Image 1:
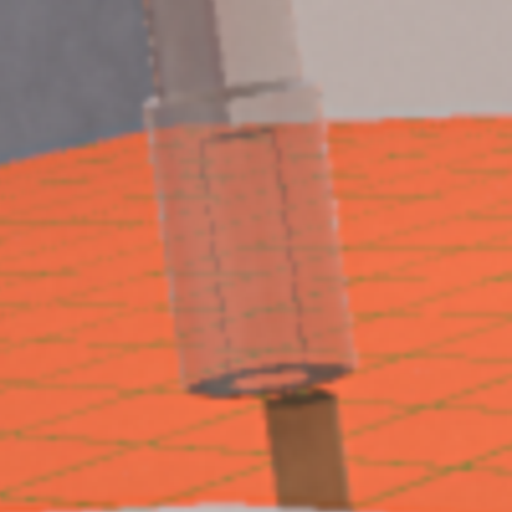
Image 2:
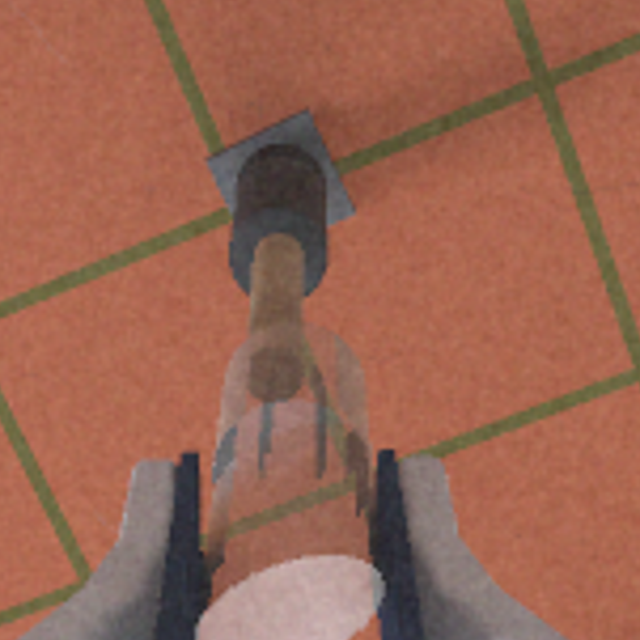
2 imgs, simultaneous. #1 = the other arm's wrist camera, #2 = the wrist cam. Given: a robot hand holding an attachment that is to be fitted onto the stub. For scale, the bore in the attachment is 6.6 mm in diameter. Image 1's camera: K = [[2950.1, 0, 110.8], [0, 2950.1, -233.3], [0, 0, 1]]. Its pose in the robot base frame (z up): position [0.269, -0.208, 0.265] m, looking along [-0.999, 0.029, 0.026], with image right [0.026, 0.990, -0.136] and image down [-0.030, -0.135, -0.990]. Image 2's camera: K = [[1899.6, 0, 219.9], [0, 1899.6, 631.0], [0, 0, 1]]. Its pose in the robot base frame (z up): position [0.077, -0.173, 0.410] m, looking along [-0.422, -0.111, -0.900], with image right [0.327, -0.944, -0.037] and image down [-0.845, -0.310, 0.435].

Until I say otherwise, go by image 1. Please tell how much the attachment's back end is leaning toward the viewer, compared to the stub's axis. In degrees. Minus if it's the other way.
-1

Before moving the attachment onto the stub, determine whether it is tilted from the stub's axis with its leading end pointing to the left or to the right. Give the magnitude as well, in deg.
0°
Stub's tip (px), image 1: (299, 398)
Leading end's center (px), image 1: (269, 380)
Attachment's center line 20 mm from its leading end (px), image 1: (238, 146)
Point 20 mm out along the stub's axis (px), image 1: (267, 165)
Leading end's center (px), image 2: (294, 389)
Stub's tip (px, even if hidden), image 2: (274, 375)
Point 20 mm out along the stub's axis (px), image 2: (271, 440)
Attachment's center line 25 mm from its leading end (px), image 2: (291, 476)
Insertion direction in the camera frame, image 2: [0.04, -0.43, 0.90]
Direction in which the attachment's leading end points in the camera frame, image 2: [0.05, -0.44, 0.90]
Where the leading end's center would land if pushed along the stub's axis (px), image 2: (294, 383)
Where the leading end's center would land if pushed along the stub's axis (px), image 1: (272, 402)

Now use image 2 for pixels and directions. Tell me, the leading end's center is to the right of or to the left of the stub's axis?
Right

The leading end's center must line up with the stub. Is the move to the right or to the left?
Left
